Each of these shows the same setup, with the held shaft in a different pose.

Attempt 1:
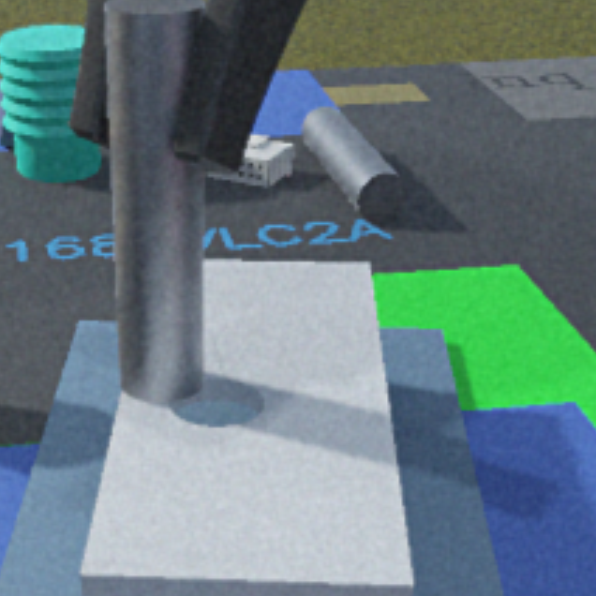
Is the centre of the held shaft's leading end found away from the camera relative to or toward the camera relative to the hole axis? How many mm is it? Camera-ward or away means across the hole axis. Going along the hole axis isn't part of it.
7 mm away

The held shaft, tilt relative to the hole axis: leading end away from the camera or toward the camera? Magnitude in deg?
0°

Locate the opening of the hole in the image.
[216, 402]

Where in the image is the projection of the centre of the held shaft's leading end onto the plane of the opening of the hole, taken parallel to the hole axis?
[161, 383]

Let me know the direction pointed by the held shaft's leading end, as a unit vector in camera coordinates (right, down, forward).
[0.00, 0.83, 0.55]

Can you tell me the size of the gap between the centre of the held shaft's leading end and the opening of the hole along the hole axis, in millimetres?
0

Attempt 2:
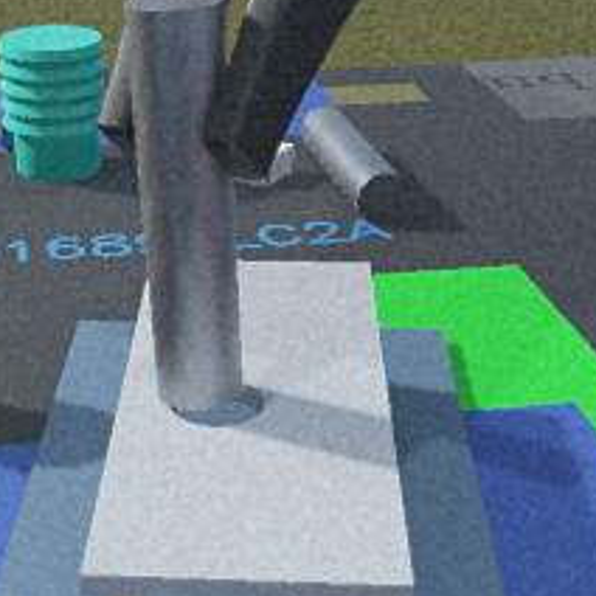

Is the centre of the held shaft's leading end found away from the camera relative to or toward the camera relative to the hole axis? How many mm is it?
2 mm away

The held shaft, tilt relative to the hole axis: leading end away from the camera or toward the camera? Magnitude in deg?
2° toward

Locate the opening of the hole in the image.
[216, 402]

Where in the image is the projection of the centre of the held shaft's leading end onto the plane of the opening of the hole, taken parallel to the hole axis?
[200, 396]

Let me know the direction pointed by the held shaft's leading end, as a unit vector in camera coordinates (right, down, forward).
[0.06, 0.85, 0.53]

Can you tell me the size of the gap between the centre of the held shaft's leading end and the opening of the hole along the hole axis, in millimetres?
1

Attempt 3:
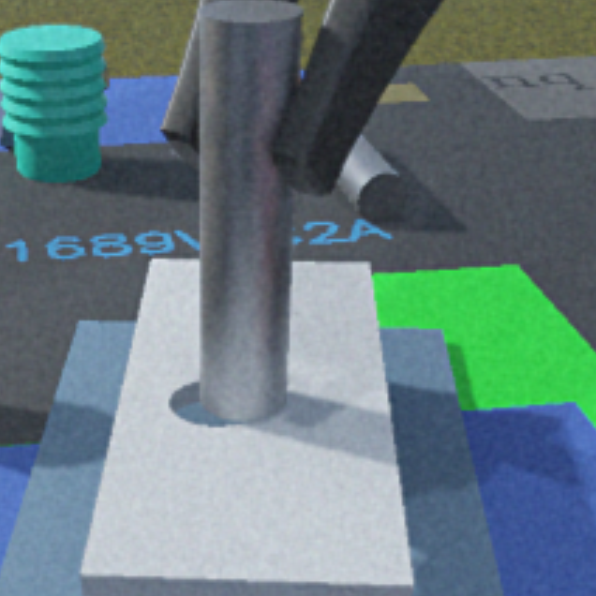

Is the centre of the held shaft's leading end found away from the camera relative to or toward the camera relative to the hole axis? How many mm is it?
0 mm

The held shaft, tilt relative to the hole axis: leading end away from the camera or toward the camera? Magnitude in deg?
0°

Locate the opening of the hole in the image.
[216, 402]

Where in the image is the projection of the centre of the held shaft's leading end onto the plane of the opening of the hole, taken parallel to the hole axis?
[243, 402]

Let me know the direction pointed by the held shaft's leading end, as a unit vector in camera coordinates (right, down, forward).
[0.01, 0.83, 0.56]

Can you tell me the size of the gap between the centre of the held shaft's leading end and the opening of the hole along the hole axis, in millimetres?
1

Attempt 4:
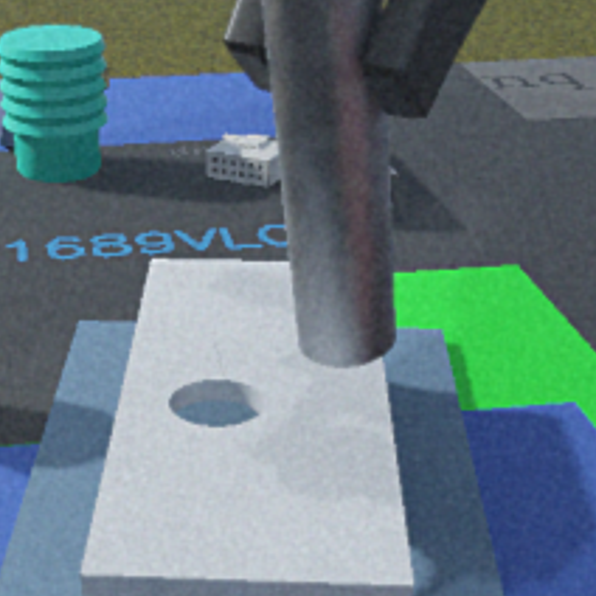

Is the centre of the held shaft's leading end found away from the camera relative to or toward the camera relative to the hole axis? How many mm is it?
15 mm toward

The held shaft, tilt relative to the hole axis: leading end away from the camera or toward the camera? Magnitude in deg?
10° away

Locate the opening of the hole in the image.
[216, 402]

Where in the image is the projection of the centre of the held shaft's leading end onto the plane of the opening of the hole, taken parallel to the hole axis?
[338, 453]

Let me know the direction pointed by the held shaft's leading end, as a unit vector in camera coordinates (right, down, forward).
[0.15, 0.72, 0.67]

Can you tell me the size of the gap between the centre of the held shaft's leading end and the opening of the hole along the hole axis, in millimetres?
20

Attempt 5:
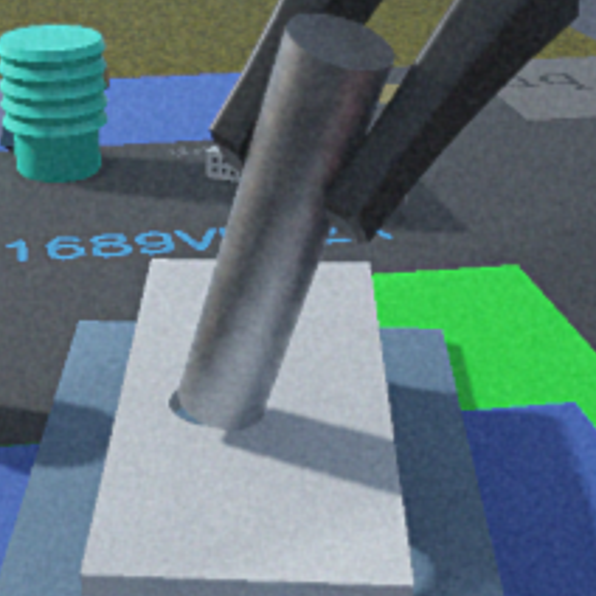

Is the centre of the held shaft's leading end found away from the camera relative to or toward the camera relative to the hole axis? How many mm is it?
5 mm toward

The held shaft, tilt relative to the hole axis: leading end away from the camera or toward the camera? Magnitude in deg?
11° away

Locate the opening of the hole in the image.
[216, 402]

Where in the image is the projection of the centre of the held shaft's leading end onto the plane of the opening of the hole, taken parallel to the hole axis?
[221, 418]

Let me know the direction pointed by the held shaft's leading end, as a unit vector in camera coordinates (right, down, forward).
[-0.23, 0.68, 0.69]

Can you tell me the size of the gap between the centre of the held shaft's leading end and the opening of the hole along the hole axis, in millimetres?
4
